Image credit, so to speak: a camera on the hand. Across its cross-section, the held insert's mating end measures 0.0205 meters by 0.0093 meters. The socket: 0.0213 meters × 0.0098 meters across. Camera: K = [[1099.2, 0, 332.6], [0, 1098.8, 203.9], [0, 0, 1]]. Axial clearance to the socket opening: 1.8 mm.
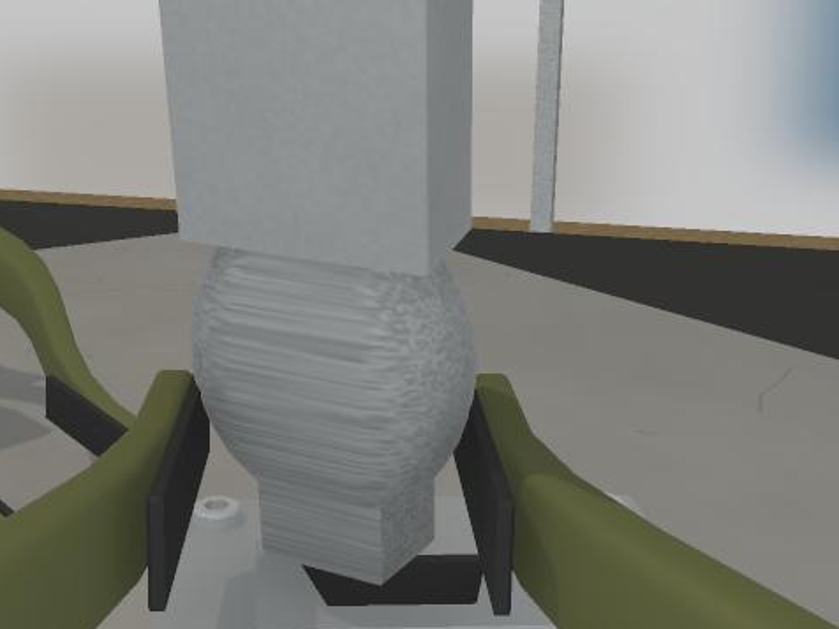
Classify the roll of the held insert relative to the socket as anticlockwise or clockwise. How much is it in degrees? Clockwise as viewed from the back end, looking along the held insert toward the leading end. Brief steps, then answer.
Across its leading end, its midline runs from [267, 528] to [413, 566]
Matched to the socket, that would run from [257, 552] to [418, 541]
So it's rolled about 28° clockwise
=> clockwise, 28°
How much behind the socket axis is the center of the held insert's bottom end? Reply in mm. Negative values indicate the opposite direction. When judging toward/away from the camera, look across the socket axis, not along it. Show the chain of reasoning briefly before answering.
Leading end at [338, 546], socket at [396, 579]
Gap along the axis ≈ 1.8 mm
Pushed straight in, it lands at [338, 561]
Its miss has a component of 15.8 px away from the viewer
Scale that way ≈ 4.37 px/mm
Offset = 15.8 / 4.37 = 3.6 mm
=> 3.6
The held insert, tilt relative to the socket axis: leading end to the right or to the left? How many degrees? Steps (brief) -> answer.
Leading end at [338, 546]
50 mm back along its center line: [321, 137]
If it were straight, that would be at [343, 121]
The difference has a component of 19.0 px to the left
At about 9.5 px/mm, that's 19.0 / 9.5 = 2.0 mm
Its back end leans asin(2.0 / 50) = 2° that way, so its leading end points to the right
=> right, 2°
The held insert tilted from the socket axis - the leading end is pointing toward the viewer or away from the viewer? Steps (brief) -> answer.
If it were straight, the held insert would be seen about 62° from end-on
It's seen about 53° from end-on
Its back end leans 62 - 53 = 9° toward the viewer, so its leading end points away from the viewer
=> away
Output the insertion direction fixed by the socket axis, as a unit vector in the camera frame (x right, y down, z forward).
[-0.01, 0.98, 0.18]
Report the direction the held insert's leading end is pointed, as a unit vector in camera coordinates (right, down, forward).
[0.04, 0.94, 0.34]
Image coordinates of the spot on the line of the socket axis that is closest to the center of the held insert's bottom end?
[397, 564]
